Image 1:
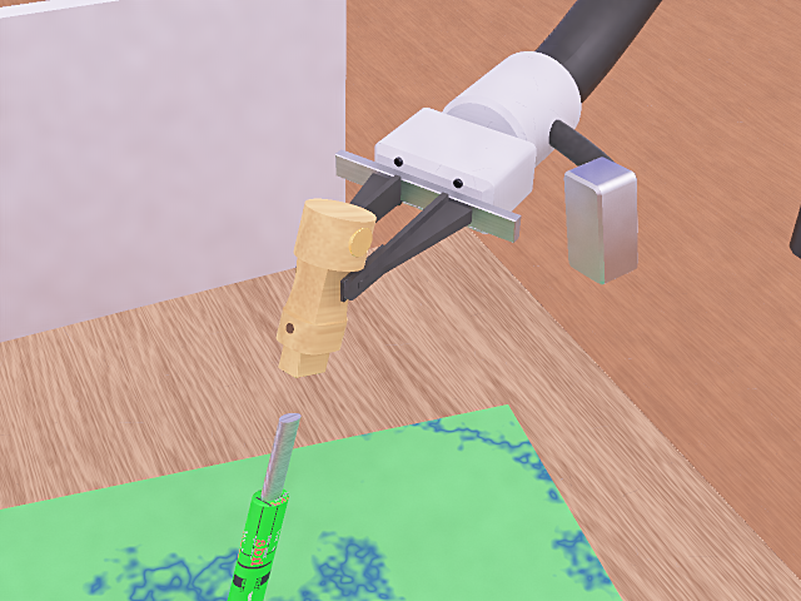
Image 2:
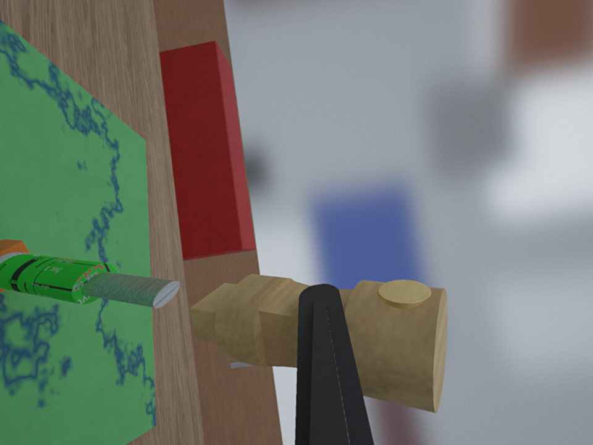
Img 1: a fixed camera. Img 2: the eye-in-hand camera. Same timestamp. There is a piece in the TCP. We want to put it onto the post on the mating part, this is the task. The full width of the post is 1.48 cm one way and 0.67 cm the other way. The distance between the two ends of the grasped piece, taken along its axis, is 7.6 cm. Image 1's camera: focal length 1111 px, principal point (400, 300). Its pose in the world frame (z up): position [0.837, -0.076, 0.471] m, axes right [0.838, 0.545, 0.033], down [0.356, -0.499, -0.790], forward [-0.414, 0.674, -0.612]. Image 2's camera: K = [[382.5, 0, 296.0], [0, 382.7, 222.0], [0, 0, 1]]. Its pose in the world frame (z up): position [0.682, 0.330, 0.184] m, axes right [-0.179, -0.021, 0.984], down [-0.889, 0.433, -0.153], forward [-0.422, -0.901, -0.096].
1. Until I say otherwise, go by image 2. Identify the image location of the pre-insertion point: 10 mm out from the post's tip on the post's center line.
(186, 297)
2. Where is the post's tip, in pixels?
(166, 294)
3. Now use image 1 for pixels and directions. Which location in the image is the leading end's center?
(301, 370)
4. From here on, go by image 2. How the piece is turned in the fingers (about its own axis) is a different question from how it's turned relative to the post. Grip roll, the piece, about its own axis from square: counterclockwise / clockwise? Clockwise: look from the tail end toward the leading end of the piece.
clockwise
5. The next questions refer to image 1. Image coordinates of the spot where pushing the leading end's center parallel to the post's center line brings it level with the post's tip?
(290, 415)
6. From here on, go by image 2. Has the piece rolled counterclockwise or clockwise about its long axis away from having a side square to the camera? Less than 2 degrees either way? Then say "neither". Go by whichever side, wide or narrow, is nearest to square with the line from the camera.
counterclockwise
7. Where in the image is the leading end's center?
(210, 309)
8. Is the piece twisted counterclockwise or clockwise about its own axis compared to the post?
clockwise
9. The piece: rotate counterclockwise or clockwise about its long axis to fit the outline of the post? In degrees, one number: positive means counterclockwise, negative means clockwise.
10
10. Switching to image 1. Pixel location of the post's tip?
(290, 417)
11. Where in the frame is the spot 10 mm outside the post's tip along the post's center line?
(294, 397)
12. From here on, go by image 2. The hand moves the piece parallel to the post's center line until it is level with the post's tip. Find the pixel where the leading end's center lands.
(163, 301)
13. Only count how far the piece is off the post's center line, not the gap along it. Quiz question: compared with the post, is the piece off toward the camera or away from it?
Toward it
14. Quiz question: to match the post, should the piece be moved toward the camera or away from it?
Away from it
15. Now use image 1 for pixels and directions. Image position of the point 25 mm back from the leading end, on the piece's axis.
(314, 319)
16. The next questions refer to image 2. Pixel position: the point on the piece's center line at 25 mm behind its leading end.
(272, 319)
